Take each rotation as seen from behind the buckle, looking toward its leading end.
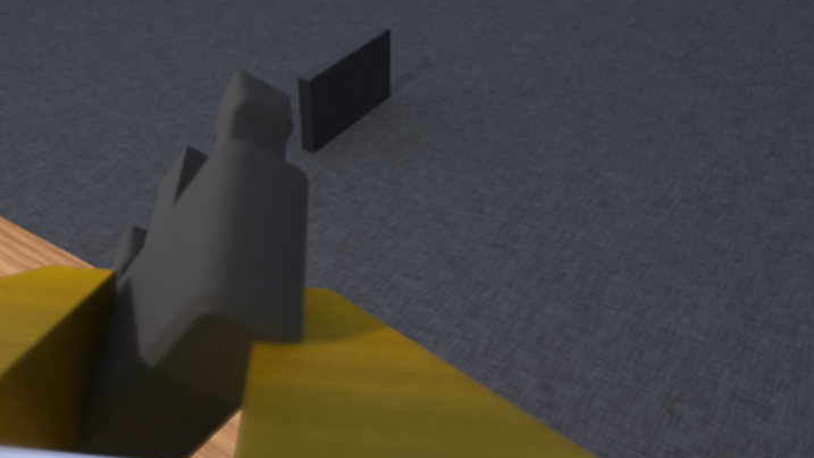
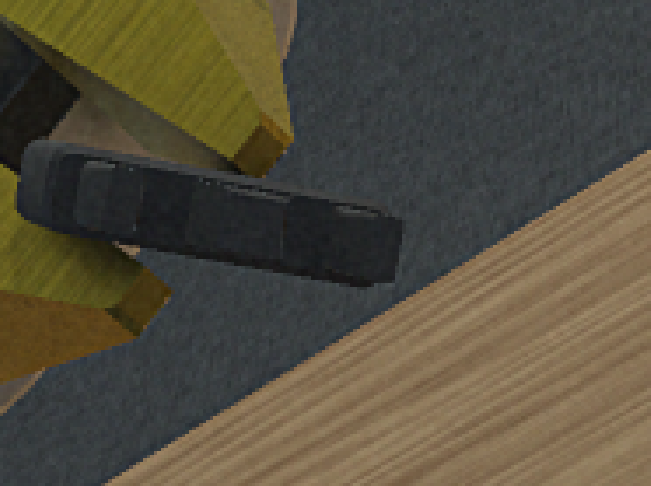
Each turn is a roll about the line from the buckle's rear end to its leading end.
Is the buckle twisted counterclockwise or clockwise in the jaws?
clockwise

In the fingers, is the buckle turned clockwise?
yes
